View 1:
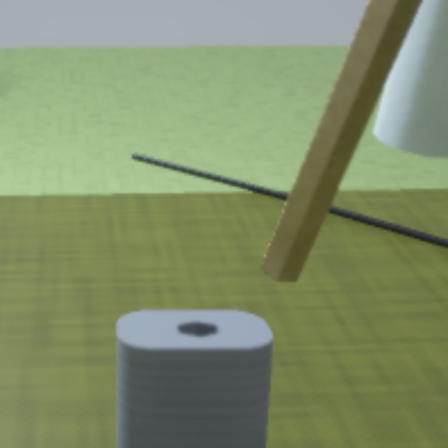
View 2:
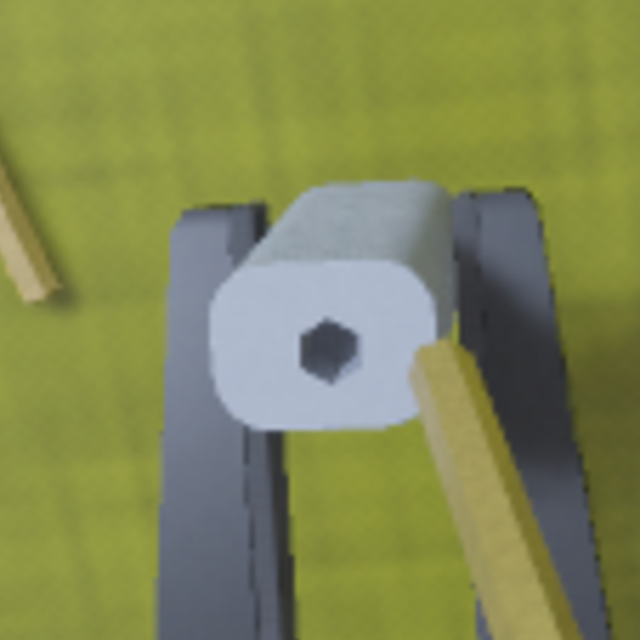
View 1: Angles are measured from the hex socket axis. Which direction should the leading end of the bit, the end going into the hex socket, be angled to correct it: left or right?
right

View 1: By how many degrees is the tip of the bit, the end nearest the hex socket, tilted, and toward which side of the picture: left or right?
16° to the left

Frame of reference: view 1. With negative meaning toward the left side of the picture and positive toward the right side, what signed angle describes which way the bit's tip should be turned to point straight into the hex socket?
+16°

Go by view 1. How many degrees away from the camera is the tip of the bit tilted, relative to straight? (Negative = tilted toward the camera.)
16°

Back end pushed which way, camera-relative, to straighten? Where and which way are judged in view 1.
Away from the camera.

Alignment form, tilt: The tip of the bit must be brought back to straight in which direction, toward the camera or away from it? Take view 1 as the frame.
The tip must be brought back 16° toward the camera.

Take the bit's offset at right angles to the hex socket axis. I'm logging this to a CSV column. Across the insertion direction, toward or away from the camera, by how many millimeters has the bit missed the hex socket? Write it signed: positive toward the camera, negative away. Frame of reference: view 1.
-1.7

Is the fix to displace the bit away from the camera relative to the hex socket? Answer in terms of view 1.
No

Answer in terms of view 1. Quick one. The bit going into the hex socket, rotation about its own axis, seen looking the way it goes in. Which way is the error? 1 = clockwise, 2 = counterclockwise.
1

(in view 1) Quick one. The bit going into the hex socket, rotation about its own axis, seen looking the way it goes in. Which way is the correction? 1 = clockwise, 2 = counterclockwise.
2

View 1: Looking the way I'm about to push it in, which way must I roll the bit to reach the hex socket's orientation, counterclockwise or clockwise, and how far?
Counterclockwise, 17°.

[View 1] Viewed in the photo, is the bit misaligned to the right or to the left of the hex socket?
Right

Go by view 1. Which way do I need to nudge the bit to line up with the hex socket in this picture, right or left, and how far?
Left, 8.7 mm
